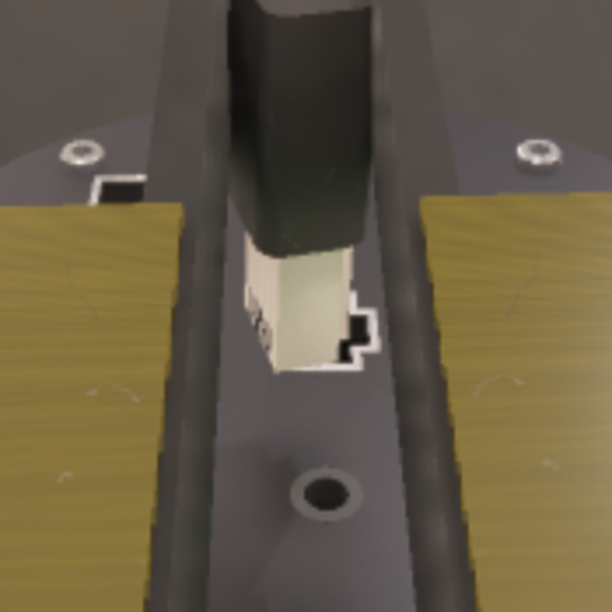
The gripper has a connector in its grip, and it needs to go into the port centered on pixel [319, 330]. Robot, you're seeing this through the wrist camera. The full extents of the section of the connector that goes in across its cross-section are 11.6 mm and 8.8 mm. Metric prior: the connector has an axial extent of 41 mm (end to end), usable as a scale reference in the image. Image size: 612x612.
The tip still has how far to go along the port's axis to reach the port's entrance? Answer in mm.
11 mm

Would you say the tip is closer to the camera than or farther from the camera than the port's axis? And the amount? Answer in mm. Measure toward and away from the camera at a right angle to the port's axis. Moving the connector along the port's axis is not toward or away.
Closer, 14 mm

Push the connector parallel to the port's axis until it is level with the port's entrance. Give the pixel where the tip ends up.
(289, 413)

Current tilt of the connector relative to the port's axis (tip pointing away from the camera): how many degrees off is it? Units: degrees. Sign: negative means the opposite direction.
-1.4

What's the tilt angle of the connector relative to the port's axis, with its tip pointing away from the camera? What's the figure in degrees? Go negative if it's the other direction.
-1.4

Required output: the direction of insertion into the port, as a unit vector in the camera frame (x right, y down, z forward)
[0.00, 0.89, 0.46]

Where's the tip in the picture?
(290, 334)

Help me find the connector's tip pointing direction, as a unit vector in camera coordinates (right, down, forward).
[-0.03, 0.90, 0.44]

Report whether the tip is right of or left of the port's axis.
Left

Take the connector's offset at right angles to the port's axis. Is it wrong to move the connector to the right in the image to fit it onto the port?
No

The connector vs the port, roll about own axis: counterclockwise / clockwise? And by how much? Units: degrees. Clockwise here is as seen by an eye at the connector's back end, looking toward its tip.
Counterclockwise, 16.4 degrees

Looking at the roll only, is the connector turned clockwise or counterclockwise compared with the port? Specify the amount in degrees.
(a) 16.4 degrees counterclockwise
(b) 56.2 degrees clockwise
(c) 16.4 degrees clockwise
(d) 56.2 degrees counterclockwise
a

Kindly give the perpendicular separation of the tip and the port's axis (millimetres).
15 mm
